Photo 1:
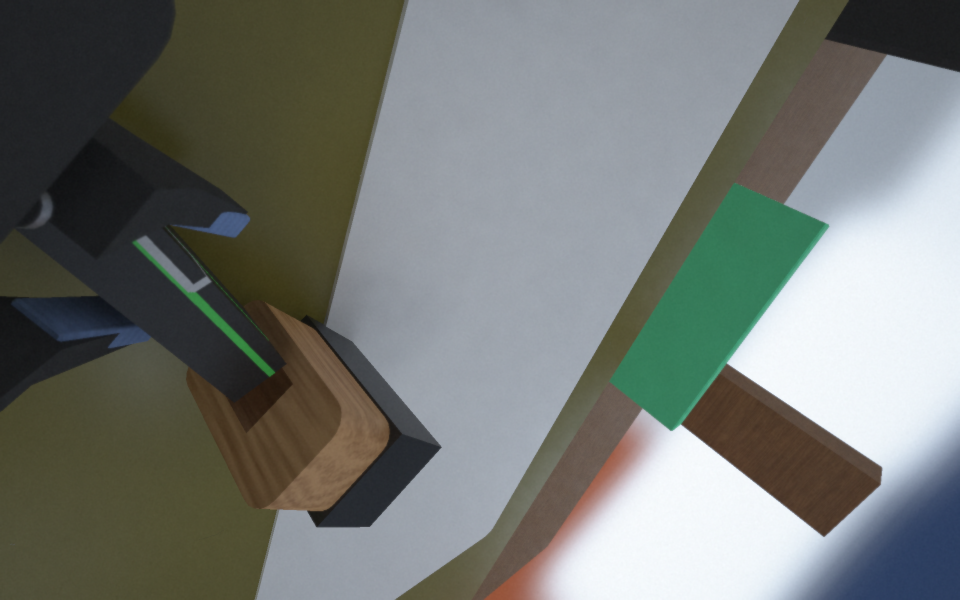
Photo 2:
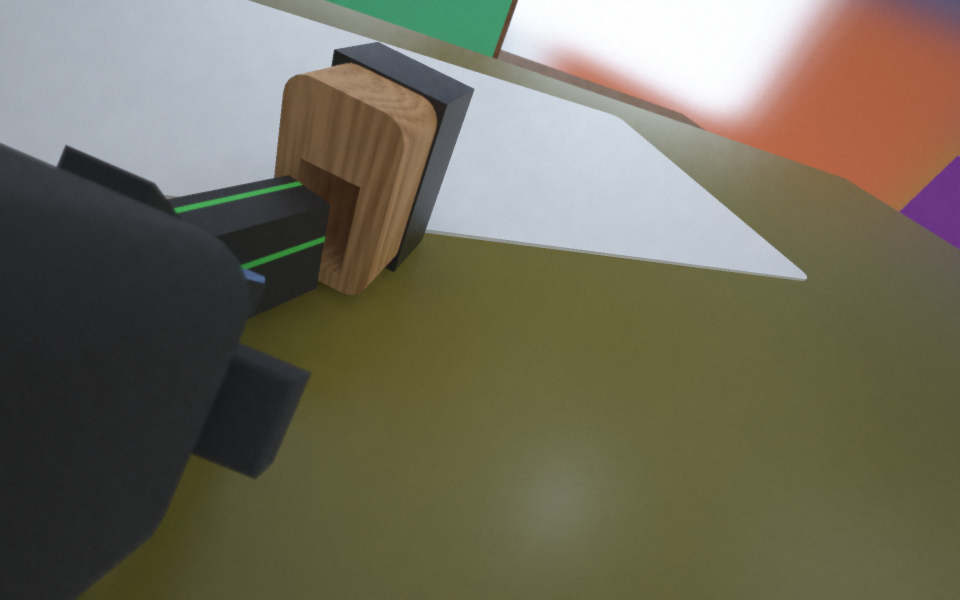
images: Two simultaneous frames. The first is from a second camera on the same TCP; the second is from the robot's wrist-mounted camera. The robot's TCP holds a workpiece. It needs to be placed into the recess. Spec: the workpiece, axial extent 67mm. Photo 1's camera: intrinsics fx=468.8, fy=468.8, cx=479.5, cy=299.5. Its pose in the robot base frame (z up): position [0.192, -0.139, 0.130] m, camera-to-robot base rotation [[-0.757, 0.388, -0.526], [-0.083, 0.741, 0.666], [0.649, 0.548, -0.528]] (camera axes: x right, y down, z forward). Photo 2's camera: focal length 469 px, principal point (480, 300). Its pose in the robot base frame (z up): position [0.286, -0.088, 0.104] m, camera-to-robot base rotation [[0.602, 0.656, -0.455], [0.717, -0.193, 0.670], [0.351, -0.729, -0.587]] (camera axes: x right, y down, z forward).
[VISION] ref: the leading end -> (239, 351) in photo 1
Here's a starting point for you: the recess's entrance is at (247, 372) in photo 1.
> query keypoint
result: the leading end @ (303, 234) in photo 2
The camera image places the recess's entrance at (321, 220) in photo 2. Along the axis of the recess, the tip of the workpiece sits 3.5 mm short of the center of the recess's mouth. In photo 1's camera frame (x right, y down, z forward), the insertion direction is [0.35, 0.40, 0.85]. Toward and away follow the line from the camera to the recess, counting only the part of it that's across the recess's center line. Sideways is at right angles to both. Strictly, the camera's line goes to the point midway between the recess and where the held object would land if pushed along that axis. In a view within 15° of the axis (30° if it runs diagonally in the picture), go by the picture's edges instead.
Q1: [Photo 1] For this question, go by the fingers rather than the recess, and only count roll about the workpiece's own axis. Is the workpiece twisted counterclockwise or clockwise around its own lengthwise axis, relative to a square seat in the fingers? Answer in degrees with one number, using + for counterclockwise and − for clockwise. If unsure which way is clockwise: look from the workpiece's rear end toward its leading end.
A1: 2
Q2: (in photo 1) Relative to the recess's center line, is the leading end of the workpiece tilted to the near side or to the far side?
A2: far side
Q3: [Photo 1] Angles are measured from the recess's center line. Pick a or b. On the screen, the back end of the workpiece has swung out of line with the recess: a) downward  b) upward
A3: b
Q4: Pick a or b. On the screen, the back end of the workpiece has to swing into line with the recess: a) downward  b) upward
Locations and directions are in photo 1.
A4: a
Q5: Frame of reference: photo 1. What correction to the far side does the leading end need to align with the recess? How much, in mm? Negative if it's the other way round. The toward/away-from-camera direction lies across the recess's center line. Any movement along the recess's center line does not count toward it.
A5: -3.1
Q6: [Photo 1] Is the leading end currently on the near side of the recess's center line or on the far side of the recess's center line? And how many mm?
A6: 3.1 mm to the far side
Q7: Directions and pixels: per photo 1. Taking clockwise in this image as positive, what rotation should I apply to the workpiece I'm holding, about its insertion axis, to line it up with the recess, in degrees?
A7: +2°
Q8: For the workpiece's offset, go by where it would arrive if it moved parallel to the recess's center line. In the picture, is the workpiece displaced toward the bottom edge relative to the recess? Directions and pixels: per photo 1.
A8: No
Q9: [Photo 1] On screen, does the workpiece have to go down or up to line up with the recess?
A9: Down
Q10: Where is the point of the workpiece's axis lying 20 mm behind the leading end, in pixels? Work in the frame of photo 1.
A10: (198, 312)
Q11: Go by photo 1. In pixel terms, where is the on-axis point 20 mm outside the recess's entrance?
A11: (188, 351)
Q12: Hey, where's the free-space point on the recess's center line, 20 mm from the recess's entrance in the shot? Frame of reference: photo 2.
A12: (280, 250)
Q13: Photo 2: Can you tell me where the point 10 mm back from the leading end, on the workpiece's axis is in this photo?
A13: (274, 243)
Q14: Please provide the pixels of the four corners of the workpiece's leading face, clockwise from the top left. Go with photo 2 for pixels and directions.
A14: (289, 174), (330, 204), (316, 288), (280, 259)
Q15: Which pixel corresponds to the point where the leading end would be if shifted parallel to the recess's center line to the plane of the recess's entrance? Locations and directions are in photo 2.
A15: (310, 229)
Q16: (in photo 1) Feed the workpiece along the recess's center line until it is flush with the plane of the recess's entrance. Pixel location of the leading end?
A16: (248, 355)
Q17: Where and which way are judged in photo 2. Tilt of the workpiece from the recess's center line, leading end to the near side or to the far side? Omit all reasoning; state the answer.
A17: near side
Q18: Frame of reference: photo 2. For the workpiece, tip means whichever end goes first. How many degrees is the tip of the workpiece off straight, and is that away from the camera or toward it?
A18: 10°, toward the camera
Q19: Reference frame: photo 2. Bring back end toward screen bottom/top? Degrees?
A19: Toward screen bottom, 14°
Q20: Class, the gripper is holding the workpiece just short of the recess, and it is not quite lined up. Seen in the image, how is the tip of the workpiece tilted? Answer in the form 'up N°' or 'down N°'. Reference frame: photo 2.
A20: down 14°
